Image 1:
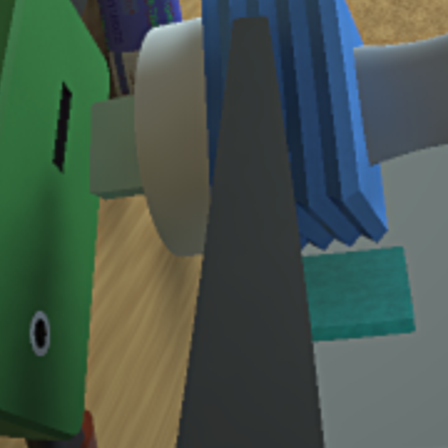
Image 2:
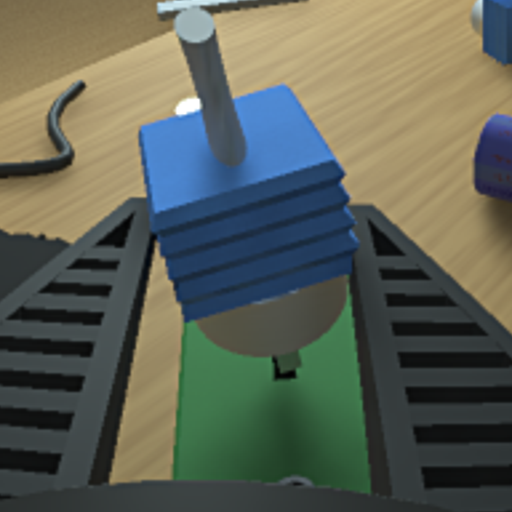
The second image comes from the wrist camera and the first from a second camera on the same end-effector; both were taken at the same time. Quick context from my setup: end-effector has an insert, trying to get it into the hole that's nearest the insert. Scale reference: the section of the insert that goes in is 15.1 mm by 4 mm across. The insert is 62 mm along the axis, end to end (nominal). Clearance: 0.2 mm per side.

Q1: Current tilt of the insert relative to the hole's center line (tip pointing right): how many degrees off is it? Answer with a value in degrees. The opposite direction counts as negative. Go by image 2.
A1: +7.4

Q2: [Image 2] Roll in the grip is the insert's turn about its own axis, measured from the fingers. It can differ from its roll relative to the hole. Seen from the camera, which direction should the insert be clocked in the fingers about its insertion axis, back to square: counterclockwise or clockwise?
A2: clockwise

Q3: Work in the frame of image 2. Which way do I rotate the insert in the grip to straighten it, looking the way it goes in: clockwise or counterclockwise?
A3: clockwise

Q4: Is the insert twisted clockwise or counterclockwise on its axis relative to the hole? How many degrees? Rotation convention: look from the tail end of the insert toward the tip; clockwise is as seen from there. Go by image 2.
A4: 8.9° counterclockwise

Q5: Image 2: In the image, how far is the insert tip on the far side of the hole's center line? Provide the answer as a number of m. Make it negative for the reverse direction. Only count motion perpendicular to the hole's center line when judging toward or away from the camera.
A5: -0.0052

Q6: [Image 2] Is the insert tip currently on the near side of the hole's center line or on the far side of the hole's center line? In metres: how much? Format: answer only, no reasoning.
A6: 0.0052 m to the near side
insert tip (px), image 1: (95, 151)
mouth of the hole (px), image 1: (62, 126)
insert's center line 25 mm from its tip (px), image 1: (247, 126)
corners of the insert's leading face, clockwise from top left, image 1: (90, 105), (101, 113), (101, 198), (89, 191)
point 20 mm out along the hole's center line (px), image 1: (180, 113)
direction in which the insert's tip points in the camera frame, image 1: [-0.92, 0.20, 0.33]
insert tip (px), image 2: (283, 345)
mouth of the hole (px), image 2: (283, 352)
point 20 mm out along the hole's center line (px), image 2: (274, 267)
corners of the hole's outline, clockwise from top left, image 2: (270, 328), (291, 326), (297, 378), (273, 380)
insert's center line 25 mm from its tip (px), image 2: (252, 232)
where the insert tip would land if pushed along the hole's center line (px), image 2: (285, 370)
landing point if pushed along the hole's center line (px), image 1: (59, 154)
